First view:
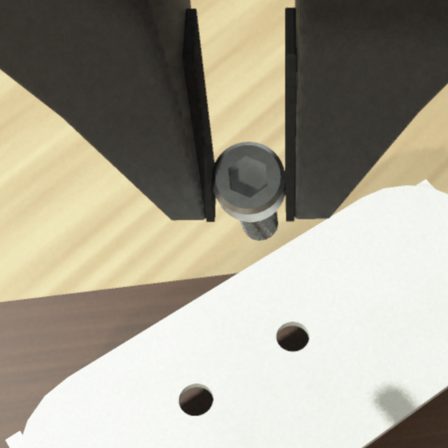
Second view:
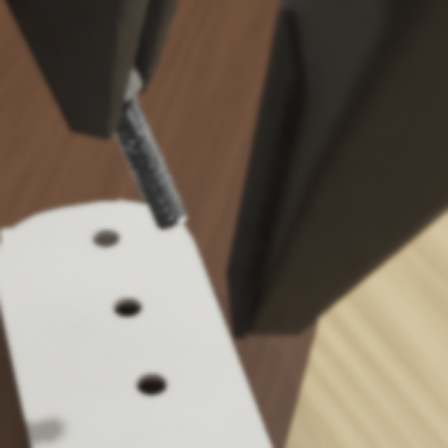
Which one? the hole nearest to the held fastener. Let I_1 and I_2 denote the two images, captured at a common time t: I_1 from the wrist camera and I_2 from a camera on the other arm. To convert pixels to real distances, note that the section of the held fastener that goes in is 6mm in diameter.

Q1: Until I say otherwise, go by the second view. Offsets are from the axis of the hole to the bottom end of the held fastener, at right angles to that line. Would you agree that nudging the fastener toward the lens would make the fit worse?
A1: No
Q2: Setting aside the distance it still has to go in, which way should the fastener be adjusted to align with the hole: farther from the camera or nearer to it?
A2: Nearer
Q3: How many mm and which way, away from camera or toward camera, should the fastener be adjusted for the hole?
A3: 4.4 mm toward the camera.
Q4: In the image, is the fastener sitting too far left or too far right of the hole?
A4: Right
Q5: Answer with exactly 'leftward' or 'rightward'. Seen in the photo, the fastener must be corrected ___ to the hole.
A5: leftward
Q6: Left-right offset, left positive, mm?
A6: -3.6 mm
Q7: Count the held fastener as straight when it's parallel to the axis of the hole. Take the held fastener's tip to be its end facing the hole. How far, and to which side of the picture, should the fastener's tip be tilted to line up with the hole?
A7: 21° to the left
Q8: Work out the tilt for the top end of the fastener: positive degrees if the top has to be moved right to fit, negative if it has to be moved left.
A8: +21°
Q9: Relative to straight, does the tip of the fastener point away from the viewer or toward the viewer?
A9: toward
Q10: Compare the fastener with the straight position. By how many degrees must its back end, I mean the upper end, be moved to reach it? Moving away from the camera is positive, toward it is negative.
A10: -10°
